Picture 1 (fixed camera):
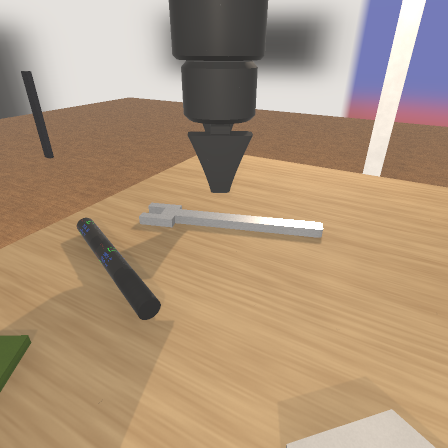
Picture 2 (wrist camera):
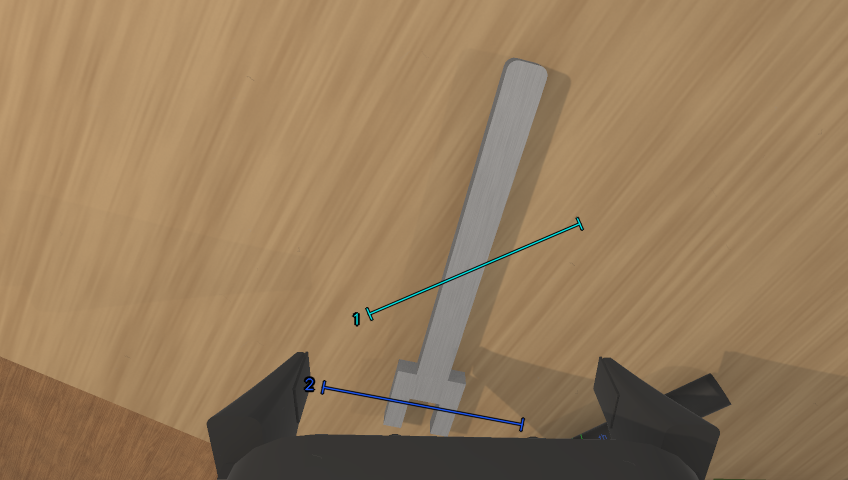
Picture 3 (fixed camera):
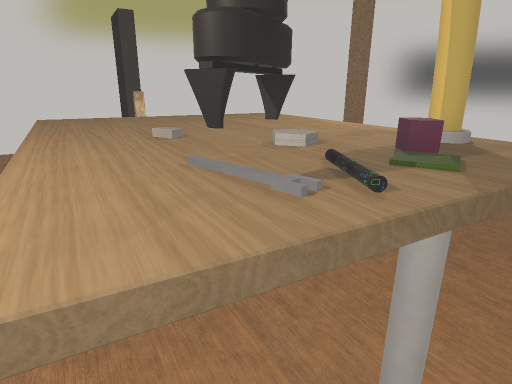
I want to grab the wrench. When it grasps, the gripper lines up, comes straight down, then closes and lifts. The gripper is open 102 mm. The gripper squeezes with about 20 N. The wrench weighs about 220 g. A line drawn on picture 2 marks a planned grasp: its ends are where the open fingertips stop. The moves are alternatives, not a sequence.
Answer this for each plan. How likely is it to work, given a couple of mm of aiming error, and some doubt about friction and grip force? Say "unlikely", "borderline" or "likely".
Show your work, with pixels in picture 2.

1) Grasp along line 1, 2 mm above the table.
Open fingertips: (369, 314) and (579, 223)
Way in: clear.
The fingers overlap it by 7 mm from their tips.
Width at the pads: 32 mm
Once gripped, the pads press on it head-on.
Weight: about 220 g
Center of mass: (457, 289), 7 mm horizontally from the middle of where it's gripped
The pads can hold that.
Answer: likely

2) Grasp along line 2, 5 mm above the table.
Open fingertips: (323, 387) and (522, 424)
Way in: clear.
The fingers overlap it by 4 mm from their tips.
Width at the pads: 32 mm
Once gripped, the pads press on it head-on.
Weight: about 220 g
Center of mass: (457, 289), 67 mm horizontally from the middle of where it's gripped
The pads can hold that.
Answer: likely
